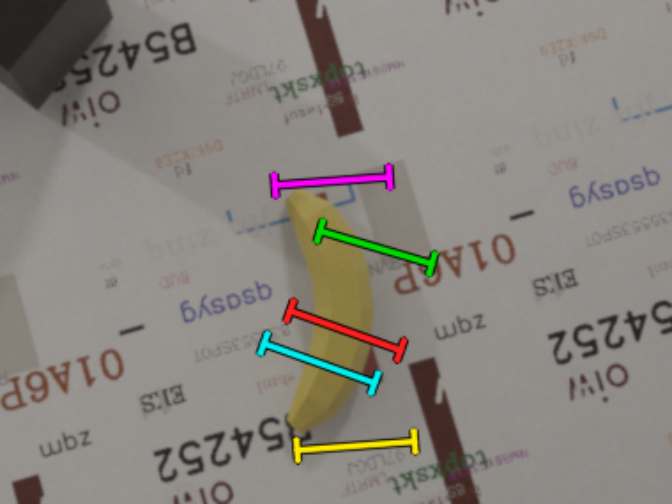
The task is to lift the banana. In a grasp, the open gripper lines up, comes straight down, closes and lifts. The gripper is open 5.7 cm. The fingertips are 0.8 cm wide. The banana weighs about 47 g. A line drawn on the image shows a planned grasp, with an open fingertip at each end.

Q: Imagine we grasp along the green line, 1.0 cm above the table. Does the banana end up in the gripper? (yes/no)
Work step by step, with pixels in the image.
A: Open fingertips: (320, 230) and (431, 263)
Way in: a finger hits the banana at (319, 233).
Answer: no
